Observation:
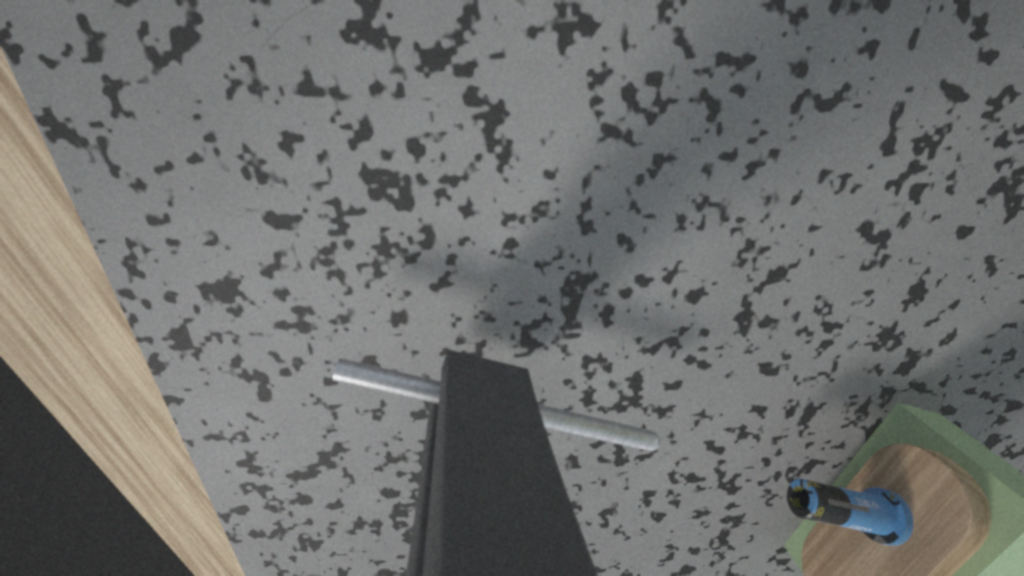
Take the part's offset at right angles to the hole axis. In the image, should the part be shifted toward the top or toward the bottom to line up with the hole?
Toward the bottom

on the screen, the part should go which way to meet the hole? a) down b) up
a

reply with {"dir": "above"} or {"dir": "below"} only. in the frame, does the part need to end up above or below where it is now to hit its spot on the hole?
{"dir": "below"}
